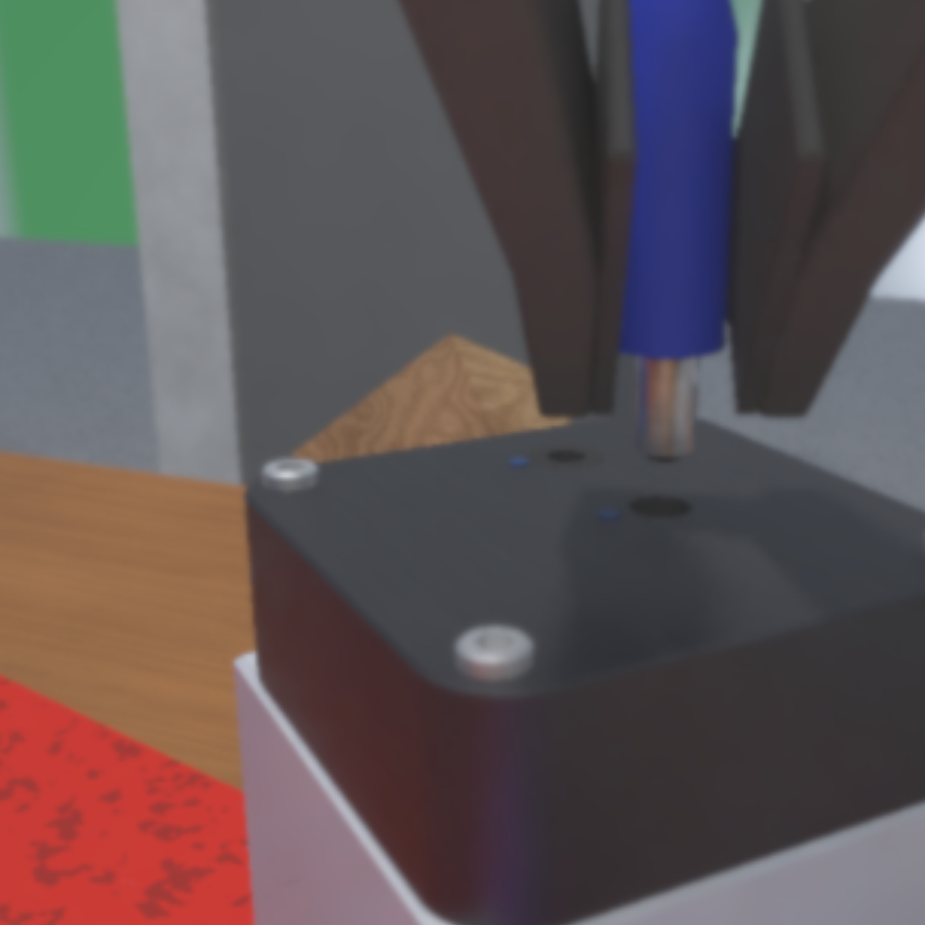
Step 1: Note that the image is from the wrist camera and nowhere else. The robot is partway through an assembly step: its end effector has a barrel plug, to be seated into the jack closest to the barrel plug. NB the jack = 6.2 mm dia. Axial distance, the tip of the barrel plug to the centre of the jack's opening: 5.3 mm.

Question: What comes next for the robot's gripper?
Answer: It's lined up and straight, so slide it straight in.
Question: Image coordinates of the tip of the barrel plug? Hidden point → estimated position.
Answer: (663, 456)
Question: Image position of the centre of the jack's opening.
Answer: (659, 507)
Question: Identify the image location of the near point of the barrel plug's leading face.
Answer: (663, 462)
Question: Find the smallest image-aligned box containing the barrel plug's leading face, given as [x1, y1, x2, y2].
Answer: [643, 450, 683, 462]
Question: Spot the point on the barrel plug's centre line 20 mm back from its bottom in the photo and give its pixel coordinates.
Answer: (669, 250)
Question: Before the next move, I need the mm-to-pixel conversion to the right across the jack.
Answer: 10.2
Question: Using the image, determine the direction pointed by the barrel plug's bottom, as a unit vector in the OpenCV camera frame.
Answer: [0.00, 0.95, 0.31]
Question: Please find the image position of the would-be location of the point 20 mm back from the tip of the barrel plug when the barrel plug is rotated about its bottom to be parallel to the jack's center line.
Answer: (669, 250)
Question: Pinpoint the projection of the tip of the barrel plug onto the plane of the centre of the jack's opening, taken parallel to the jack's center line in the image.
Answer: (661, 507)
